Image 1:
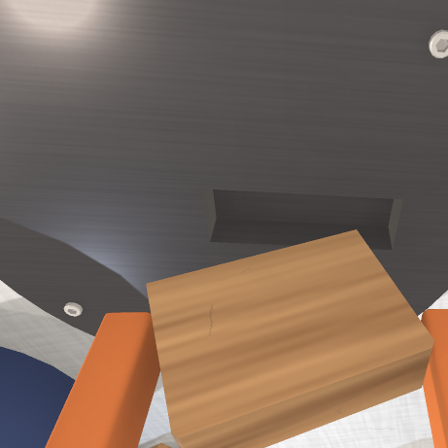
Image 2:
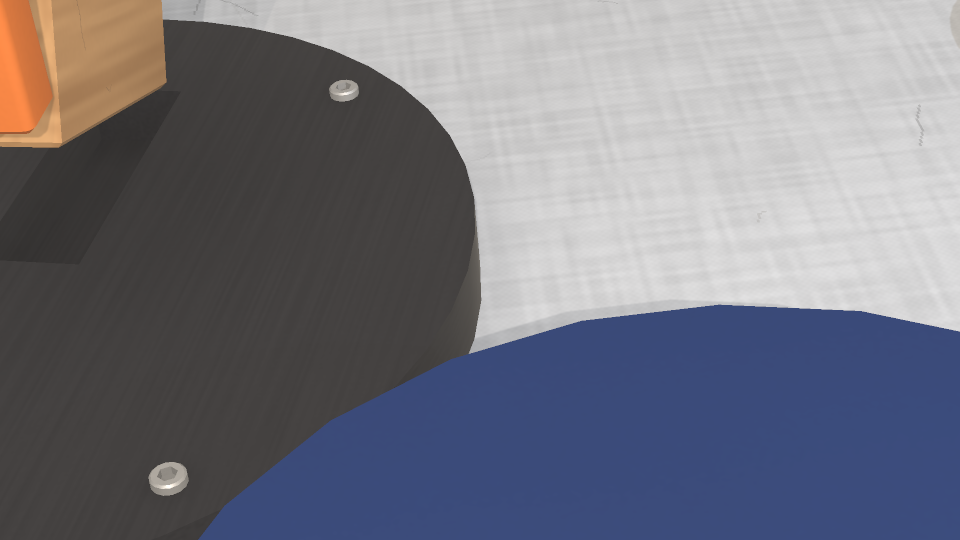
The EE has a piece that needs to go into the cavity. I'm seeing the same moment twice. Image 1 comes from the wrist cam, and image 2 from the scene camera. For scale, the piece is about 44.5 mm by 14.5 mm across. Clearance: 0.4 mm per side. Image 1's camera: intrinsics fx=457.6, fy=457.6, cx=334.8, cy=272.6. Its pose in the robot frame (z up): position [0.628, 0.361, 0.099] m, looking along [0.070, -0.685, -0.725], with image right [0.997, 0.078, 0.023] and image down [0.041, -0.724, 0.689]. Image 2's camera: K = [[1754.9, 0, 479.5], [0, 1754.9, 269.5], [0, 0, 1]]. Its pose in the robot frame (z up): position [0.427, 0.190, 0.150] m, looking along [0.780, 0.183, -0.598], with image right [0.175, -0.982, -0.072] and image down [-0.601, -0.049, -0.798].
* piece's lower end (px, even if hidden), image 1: (260, 277)
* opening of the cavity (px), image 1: (303, 221)
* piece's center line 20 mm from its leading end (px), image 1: (289, 346)
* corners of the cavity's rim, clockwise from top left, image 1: (202, 188), (403, 199), (392, 250), (209, 241)
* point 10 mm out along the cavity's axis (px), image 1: (302, 248)
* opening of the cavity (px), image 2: (84, 169)
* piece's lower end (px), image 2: (68, 114)
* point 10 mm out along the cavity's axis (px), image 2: (70, 112)
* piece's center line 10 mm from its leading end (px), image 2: (62, 42)
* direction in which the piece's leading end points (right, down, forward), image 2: [0.01, 0.96, 0.27]
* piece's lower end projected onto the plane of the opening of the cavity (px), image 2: (90, 205)
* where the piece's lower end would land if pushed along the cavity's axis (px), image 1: (266, 233)
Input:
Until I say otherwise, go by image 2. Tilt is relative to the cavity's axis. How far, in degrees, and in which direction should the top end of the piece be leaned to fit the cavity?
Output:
9.4° to the left
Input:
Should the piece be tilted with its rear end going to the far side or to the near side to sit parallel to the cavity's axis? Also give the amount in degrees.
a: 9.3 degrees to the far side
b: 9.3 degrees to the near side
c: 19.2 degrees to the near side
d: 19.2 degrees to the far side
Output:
c
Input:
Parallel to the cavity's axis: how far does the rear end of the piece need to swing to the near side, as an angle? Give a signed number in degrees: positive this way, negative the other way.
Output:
+19.2
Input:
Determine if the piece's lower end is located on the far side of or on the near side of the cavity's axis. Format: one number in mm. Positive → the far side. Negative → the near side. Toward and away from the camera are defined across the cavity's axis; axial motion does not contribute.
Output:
-10
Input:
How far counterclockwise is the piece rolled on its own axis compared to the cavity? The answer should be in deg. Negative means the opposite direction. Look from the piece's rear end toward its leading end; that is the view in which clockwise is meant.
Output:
+3.9
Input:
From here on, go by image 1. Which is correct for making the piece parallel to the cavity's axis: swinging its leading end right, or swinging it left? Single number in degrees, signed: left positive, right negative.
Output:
-21.2
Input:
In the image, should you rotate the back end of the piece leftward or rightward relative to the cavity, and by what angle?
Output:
Leftward, 21.2°
